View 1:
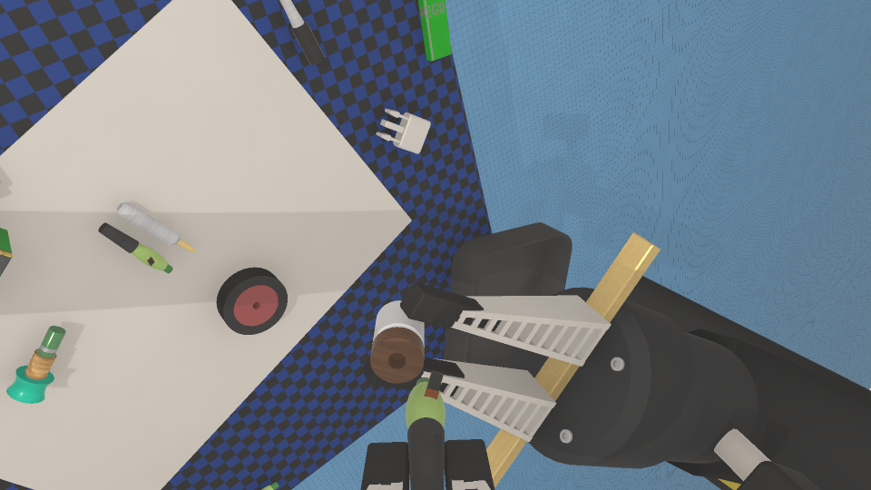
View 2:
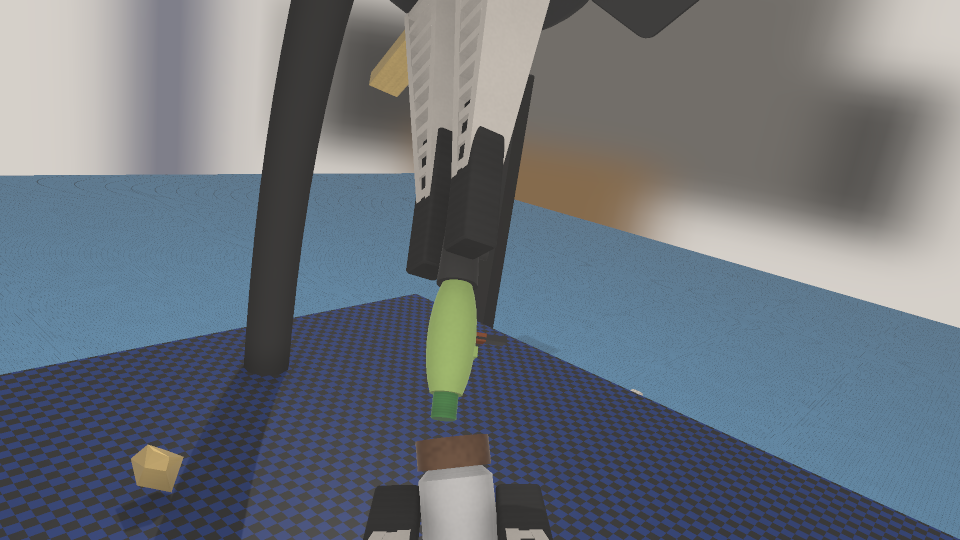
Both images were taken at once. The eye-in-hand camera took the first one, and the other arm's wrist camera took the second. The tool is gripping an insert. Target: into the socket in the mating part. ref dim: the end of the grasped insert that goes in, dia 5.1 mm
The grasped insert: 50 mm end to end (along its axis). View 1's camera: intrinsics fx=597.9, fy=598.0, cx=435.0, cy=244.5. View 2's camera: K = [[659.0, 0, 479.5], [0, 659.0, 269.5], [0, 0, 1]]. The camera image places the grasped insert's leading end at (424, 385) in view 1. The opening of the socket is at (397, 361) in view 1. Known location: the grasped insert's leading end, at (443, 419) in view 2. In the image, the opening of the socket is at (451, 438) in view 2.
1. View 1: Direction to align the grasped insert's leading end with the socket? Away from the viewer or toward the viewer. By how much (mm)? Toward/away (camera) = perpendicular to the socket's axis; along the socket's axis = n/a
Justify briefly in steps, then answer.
View 1: tip at (424, 385), socket at (397, 361)
View 2: tip at (443, 419), socket at (451, 438)
Let g be the gap along the axis, d the offset away from view 1's camera, and s the offset to the right in view 1
s ≈ 8.1 mm
In view 1 it looks 6.2 mm out along the axis: 0.56 g + 0.83 d - 0.04 s = 6.2
In view 2 it looks 3.7 mm out along the axis: 1.0 g + 0.02 d + 0.03 s = 3.7
Solving: g = 3.3 mm, d = 5.6 mm
=> toward, 5.6 mm
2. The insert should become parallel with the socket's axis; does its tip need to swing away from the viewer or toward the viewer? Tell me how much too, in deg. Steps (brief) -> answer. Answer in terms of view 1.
If it were straight, the insert would be seen about 36° from end-on
It's seen about 24° from end-on
Its tail end leans 36 - 24 = 12° toward the viewer, so its tip points away from the viewer
=> toward, 12°
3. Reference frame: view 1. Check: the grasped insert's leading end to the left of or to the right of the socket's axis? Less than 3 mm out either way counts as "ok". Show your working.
Tip at (424, 385), socket at (397, 361)
Gap along the axis ≈ 3.4 mm
Pushed straight in, it lands at (424, 378)
Its miss has a component of 28.4 px to the right
Scale that way ≈ 3.5 px/mm
Offset = 28.4 / 3.5 = 8.1 mm
=> right
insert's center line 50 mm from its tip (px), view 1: (427, 488)
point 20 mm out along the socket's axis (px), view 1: (393, 405)
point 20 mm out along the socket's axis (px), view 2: (443, 343)
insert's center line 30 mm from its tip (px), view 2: (457, 277)
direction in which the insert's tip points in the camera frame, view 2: [-0.08, 0.93, -0.37]
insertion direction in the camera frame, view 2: [0.10, 0.95, -0.28]
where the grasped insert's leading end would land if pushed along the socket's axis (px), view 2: (444, 436)
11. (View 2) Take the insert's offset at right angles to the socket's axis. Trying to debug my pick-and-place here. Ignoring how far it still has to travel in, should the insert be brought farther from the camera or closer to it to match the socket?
Farther
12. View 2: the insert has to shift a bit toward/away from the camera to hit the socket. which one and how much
away, 9.7 mm
